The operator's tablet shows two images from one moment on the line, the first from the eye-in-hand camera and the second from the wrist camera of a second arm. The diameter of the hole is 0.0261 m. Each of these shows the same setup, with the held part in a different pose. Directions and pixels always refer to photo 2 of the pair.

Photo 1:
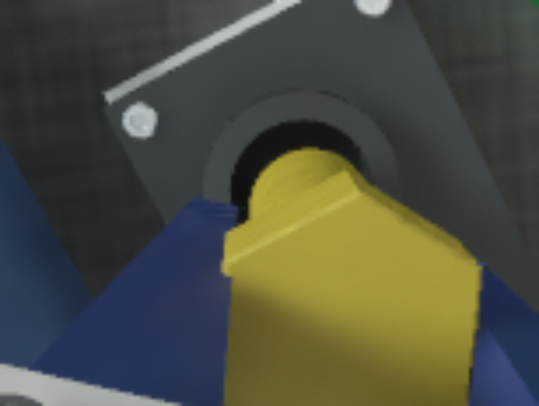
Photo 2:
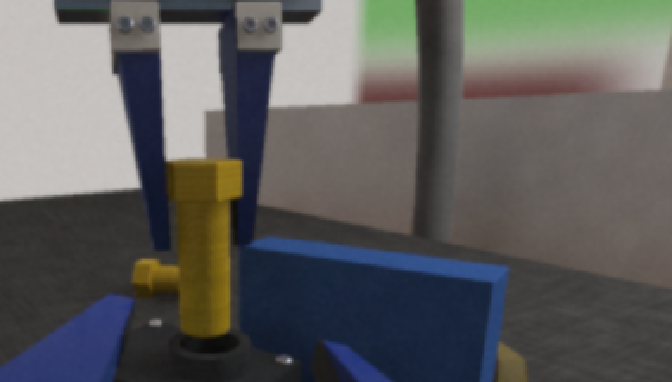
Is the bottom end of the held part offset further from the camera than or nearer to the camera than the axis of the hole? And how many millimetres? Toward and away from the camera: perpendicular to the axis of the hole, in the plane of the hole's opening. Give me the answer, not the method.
1 mm further
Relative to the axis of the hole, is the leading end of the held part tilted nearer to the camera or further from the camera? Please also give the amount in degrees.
0 degrees
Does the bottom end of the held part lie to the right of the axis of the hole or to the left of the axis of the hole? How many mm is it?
2 mm left

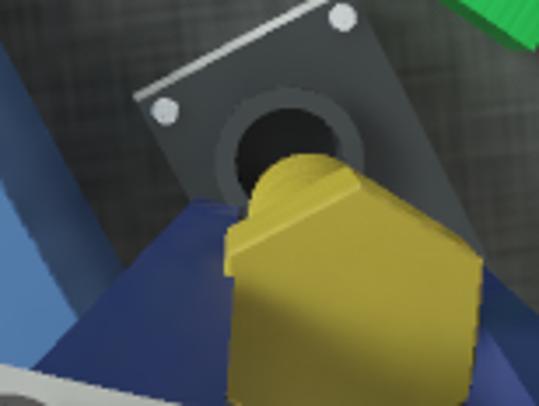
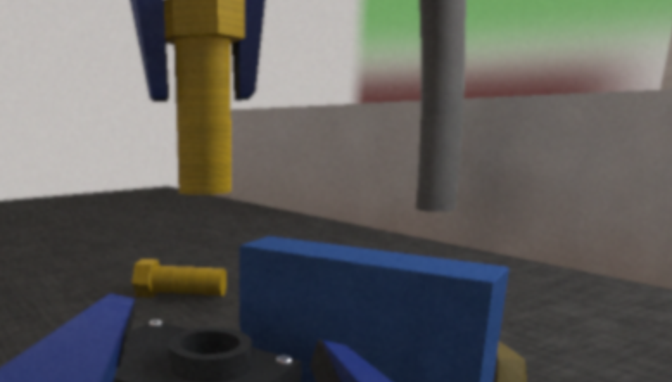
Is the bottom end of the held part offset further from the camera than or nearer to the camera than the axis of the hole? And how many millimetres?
2 mm further
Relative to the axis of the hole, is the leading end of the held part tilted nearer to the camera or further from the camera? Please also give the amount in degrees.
1 degree nearer
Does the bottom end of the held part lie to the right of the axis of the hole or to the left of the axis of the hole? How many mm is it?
1 mm left

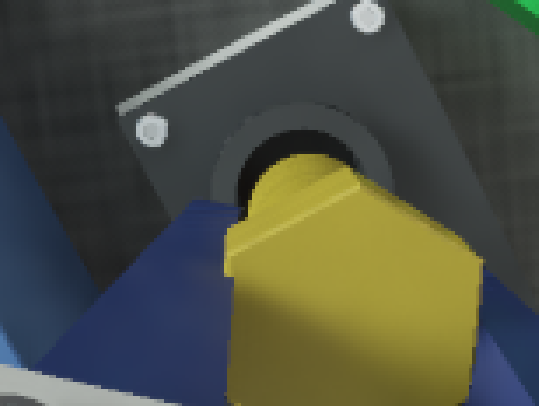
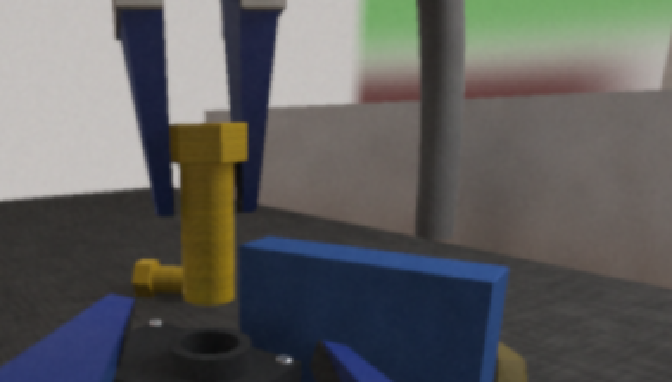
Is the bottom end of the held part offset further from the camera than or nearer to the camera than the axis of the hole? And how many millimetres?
0 mm
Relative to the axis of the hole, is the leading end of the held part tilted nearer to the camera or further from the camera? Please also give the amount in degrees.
0 degrees
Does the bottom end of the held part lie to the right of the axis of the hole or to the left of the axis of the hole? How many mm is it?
0 mm
